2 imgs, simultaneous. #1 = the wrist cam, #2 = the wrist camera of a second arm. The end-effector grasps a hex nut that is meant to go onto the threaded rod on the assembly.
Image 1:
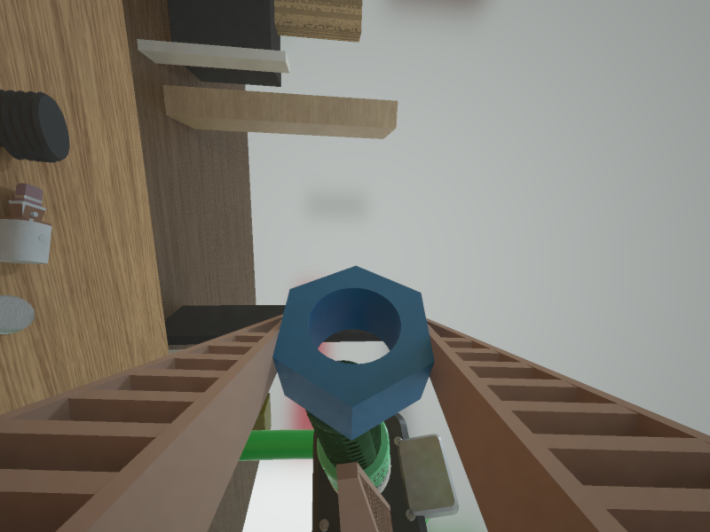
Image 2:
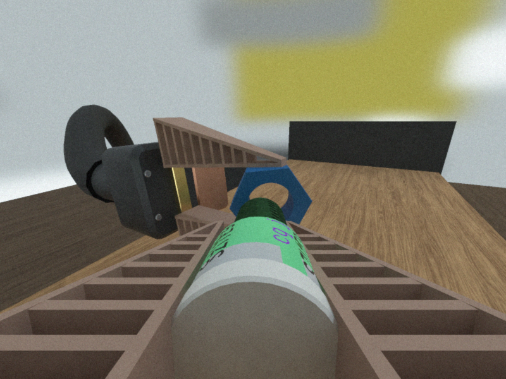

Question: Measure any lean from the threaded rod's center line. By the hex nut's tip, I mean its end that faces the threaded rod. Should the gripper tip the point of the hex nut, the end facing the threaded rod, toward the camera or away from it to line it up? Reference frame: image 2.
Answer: Toward the camera
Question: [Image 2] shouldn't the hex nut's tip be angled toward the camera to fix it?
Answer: yes
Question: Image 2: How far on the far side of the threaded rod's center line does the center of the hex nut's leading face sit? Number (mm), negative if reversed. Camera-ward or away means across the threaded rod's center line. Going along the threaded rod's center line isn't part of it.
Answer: -5
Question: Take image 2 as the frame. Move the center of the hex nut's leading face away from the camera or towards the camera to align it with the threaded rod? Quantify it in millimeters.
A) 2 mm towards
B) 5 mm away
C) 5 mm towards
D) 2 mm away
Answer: B
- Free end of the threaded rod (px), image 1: (339, 391)
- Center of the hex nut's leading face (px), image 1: (353, 361)
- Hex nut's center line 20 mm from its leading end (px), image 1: (354, 322)
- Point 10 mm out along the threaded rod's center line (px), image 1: (335, 375)
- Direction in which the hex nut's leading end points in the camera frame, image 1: [-0.02, 0.74, 0.67]
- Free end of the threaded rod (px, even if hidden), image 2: (260, 219)
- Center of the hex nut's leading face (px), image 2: (270, 205)
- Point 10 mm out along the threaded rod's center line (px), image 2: (260, 213)
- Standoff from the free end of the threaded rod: 8 mm
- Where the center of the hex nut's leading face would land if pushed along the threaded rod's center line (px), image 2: (270, 209)
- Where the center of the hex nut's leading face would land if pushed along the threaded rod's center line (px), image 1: (355, 374)
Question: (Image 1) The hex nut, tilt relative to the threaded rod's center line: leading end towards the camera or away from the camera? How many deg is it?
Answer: Away, 2°
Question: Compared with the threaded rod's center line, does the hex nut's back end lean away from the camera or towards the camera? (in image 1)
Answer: Towards
